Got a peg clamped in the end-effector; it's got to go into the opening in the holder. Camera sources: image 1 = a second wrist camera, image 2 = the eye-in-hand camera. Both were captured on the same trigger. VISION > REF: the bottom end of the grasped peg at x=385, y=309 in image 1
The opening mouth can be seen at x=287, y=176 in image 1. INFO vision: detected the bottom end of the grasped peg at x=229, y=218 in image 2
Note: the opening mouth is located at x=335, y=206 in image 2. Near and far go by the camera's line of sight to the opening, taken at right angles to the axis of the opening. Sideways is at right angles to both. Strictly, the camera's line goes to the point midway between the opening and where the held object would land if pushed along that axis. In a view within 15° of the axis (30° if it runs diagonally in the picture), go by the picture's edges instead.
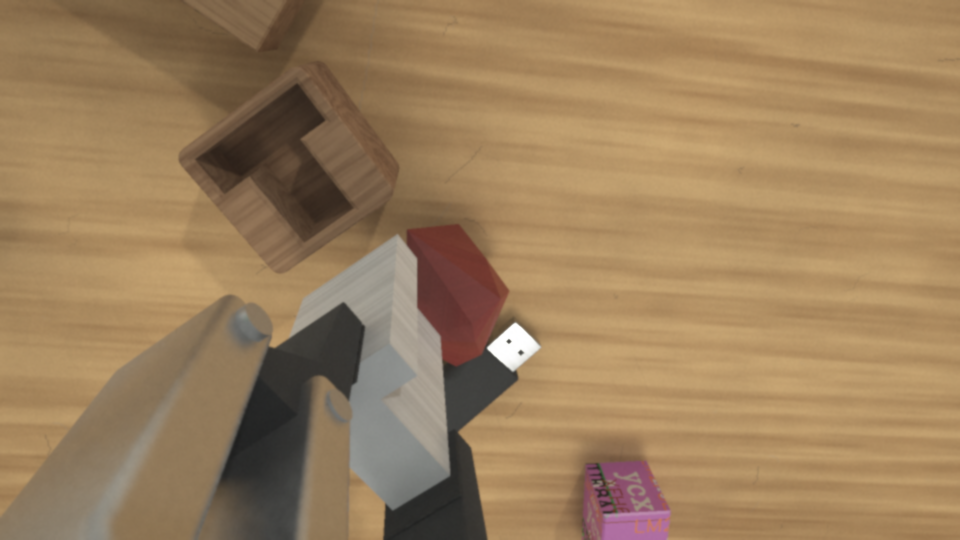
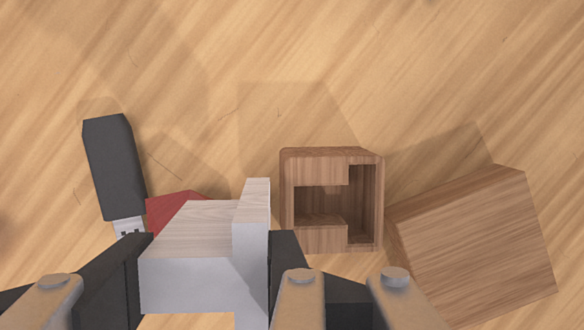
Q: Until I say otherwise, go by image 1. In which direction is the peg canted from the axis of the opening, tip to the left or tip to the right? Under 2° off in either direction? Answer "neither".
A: left
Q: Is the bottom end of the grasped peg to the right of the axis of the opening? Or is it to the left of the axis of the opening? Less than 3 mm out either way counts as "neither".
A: right
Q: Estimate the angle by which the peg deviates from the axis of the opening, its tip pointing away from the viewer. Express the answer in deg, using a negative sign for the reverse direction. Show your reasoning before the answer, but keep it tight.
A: If it were straight, the peg would be seen about 24° from end-on
It's seen about 27° from end-on
Its rear end leans 27 - 24 = 3° away from the viewer, so its tip points toward the viewer
=> -3
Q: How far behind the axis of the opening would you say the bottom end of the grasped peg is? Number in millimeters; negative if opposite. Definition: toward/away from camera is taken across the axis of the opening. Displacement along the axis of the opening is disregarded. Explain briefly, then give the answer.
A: Image 1: tip at x=385, y=309, opening at x=287, y=176
Image 2: tip at x=229, y=218, opening at x=335, y=206
Let g be the gap along the axis, d the offset away from image 1's camera, and s the offset to the right in image 1
s ≈ 33.2 mm
In image 1 it looks 7.1 mm out along the axis: 0.3 g + 0.89 d - 0.34 s = 7.1
In image 2 it looks -18.2 mm out along the axis: 0.33 g - 0.94 d - 0.13 s = -18.2
Solving: g = 8.6 mm, d = 17.8 mm
=> 17.8
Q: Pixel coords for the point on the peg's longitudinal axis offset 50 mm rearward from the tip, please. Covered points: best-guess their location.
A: x=373, y=441
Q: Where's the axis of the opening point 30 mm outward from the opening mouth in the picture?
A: x=254, y=209
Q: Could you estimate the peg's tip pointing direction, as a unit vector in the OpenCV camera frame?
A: [-0.09, -0.39, 0.92]
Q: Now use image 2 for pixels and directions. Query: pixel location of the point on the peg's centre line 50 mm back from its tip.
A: x=204, y=284
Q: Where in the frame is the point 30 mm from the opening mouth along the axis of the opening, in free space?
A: x=356, y=233
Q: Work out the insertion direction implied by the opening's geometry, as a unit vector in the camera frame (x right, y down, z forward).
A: [-0.09, -0.15, 0.98]
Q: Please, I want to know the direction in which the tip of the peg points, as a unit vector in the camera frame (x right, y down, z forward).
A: [-0.03, -0.15, 0.99]
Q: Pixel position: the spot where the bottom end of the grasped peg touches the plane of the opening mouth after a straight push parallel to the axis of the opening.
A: x=230, y=211
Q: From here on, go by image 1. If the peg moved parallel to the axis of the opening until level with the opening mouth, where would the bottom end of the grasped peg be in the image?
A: x=388, y=296
